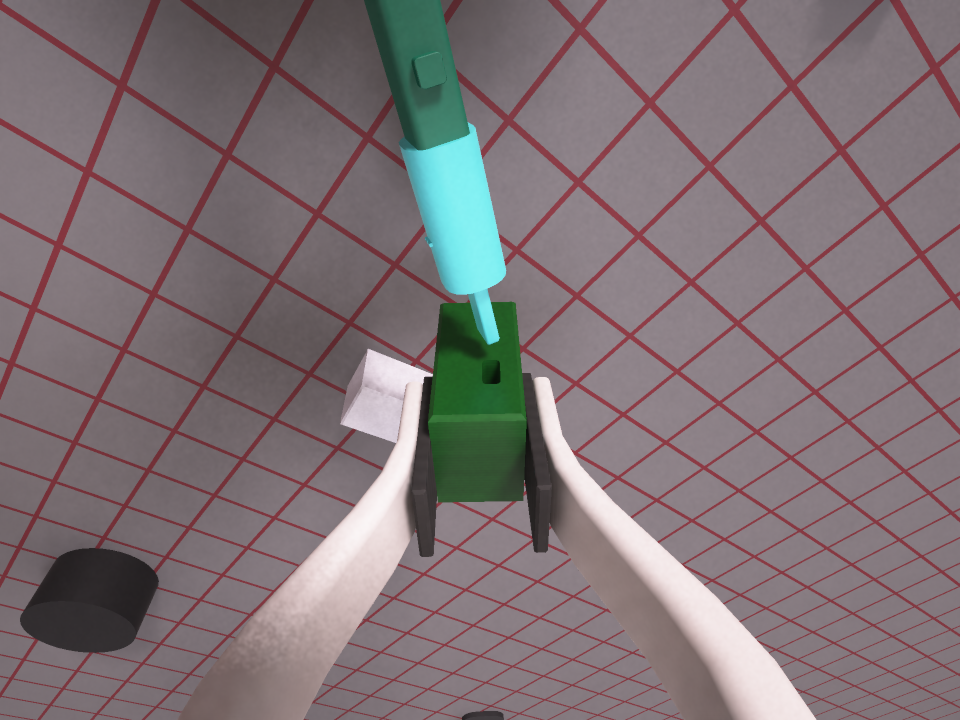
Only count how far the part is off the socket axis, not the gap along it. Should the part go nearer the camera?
Yes

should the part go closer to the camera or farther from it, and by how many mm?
closer to the camera, 3.9 mm

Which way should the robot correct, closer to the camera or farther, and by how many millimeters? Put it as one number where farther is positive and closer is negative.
-3.9 mm

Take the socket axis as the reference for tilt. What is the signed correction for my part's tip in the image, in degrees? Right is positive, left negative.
-11°

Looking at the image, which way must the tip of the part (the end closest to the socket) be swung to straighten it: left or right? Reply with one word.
left

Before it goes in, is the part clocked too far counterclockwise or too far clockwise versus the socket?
counterclockwise

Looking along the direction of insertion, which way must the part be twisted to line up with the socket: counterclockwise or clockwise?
clockwise
